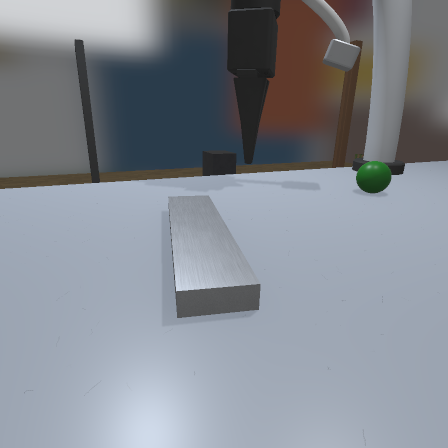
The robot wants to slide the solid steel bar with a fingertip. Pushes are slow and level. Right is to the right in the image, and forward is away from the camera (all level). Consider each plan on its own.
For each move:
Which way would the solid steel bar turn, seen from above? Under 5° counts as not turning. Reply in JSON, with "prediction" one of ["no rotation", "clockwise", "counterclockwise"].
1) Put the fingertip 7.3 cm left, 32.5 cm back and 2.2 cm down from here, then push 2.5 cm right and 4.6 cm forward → {"prediction": "counterclockwise"}
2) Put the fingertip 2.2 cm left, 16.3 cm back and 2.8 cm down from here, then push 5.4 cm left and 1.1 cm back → {"prediction": "counterclockwise"}
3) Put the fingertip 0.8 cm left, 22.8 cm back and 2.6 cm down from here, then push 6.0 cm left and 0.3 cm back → {"prediction": "clockwise"}
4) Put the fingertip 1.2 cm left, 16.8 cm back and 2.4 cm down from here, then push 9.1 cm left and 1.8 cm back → {"prediction": "counterclockwise"}
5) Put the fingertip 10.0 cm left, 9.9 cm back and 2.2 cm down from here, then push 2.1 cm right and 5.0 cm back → {"prediction": "no rotation"}
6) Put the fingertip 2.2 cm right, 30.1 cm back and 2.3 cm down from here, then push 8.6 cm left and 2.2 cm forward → {"prediction": "clockwise"}
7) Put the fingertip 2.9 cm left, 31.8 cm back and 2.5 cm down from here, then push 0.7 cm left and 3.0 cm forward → {"prediction": "no rotation"}
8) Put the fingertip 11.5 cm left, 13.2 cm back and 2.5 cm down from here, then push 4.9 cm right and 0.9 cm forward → {"prediction": "clockwise"}
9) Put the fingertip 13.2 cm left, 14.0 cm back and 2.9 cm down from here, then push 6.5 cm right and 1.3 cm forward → {"prediction": "clockwise"}
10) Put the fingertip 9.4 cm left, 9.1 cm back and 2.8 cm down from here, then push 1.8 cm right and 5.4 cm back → {"prediction": "no rotation"}
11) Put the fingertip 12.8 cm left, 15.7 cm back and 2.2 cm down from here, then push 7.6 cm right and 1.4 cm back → {"prediction": "clockwise"}
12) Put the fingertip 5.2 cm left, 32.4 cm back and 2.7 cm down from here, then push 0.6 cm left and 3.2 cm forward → {"prediction": "no rotation"}
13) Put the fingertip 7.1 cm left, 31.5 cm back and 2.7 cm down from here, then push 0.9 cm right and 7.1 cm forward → {"prediction": "counterclockwise"}
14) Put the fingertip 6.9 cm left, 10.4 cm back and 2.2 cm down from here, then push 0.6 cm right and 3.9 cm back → {"prediction": "no rotation"}
